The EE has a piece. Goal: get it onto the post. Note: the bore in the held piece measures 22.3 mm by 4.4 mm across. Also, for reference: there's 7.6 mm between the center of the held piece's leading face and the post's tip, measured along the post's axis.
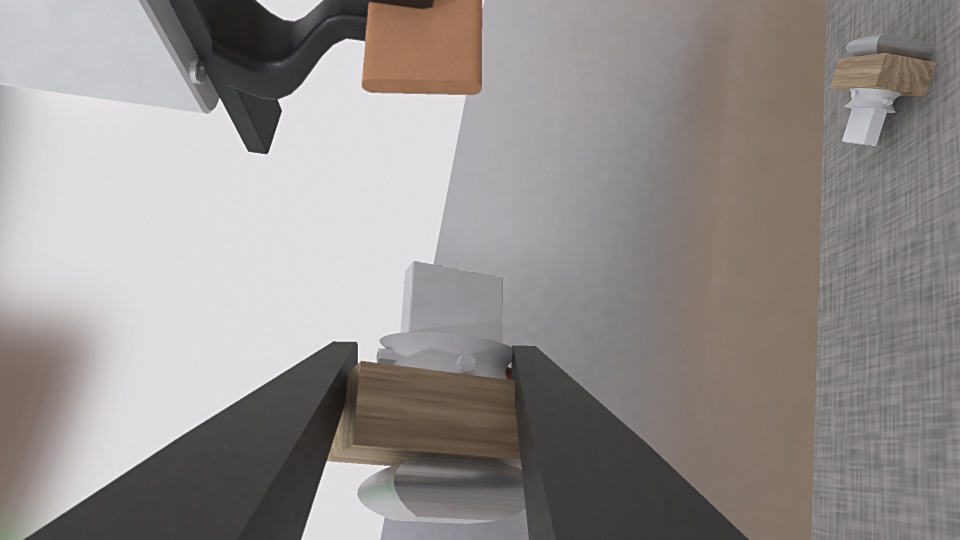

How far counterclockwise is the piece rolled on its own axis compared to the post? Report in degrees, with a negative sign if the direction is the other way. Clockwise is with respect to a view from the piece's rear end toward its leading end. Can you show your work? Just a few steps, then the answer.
Across its leading end, its midline runs from (408, 265) to (497, 282)
Matched to the post, that would run from (406, 272) to (501, 275)
So it's rolled about 21° clockwise
Final answer: -21
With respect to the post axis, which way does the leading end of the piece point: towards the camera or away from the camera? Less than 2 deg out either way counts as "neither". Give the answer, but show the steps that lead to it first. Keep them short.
If it were straight, the piece would be seen about 67° from end-on
It's seen about 67° from end-on
Its rear end leans 67 - 67 = 0°
Final answer: neither
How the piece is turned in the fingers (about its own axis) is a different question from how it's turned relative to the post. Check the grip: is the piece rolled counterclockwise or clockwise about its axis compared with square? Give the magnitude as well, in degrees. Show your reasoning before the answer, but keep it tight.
Across its leading end, its midline runs from (408, 265) to (497, 282)
Square in the fingers, that would run from (406, 272) to (501, 275)
So it's rolled about 21° clockwise
Final answer: 21 deg clockwise
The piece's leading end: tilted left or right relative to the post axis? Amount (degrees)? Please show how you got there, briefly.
Leading end at (454, 274)
50 mm back along its center line: (446, 463)
If it were straight, that would be at (450, 463)
The difference has a component of 3.8 px left
At about 4.12 px/mm, that's 3.8 / 4.12 = 0.9 mm
Its rear end leans asin(0.9 / 50) = 1° that way, so its leading end points right
Final answer: 1 deg right
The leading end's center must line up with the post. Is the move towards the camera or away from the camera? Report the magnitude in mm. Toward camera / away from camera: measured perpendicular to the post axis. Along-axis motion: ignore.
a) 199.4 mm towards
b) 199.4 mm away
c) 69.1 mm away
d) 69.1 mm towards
d
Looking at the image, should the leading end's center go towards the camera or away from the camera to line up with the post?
Towards
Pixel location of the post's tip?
(421, 87)
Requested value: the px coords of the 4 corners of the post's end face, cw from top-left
(361, 78), (480, 81), (480, 95), (364, 92)
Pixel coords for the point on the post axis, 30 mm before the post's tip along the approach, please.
(414, 235)
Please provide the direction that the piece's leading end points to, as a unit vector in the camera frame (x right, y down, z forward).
[0.02, -0.92, 0.40]
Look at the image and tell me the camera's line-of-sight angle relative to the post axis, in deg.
52
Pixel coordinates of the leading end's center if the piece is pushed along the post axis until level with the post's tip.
(454, 248)
